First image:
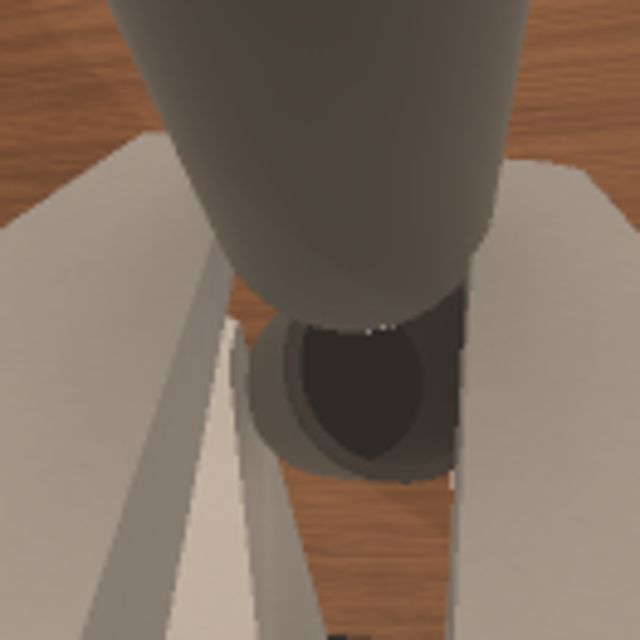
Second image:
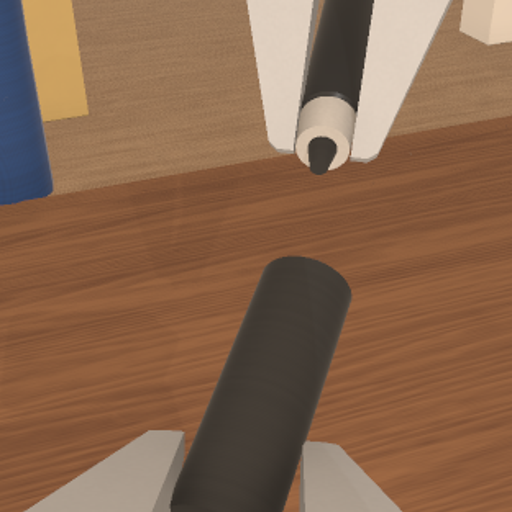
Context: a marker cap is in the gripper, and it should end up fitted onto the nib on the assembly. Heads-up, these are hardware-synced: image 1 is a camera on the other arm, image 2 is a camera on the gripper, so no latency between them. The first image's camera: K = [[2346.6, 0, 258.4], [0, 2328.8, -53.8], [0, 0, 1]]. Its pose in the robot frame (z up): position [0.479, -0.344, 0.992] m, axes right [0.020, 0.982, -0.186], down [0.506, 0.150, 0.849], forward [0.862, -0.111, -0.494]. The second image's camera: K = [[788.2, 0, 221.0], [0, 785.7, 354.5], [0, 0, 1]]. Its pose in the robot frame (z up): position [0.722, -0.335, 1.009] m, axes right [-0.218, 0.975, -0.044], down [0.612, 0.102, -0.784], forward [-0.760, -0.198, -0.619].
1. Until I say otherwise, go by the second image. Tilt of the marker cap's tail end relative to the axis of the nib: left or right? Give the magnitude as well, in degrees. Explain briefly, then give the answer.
Leading end at x=306, y=286
30 mm back along its center line: x=246, y=449
If it were straight, that would be at x=275, y=448
The difference has a component of 28.3 px left
At about 7.38 px/mm, that's 28.3 / 7.38 = 3.8 mm
Its tail end leans asin(3.8 / 30) = 7° that way, so its leading end points right
So: Left, 7°

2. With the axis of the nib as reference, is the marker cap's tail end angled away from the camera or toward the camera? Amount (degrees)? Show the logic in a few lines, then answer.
Leading end at x=306, y=286
30 mm back along its center line: x=246, y=449
If it were straight, that would be at x=275, y=448
The difference has a component of 8.8 px away from the camera
At about 3.74 px/mm, that's 8.8 / 3.74 = 2.4 mm
Its tail end leans asin(2.4 / 30) = 5° that way, so its leading end points toward the camera
So: Away, 5°

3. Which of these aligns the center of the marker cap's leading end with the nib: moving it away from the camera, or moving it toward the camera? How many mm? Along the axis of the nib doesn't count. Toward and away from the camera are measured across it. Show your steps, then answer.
Leading end at x=306, y=286, nib at x=318, y=167
Gap along the axis ≈ 31.4 mm
Pushed straight on, it lands at x=330, y=160
Its miss has a component of 8.9 px toward the camera
Scale that way ≈ 4.43 px/mm
Offset = 8.9 / 4.43 = 2.0 mm
So: Away, 2.0 mm
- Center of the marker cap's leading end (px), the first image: x=400, y=364
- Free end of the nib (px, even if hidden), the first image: x=359, y=246
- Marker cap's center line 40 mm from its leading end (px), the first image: x=338, y=383
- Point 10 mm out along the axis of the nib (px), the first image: x=363, y=277
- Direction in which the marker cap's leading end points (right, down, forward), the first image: [0.06, -0.21, -0.97]
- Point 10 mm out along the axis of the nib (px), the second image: x=311, y=204
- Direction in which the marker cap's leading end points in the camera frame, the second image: [0.33, -0.79, 0.51]
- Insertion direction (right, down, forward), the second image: [0.20, -0.78, 0.59]
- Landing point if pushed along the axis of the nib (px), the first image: x=396, y=287

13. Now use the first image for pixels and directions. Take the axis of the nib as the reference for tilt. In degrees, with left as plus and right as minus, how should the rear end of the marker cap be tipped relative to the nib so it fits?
-7°
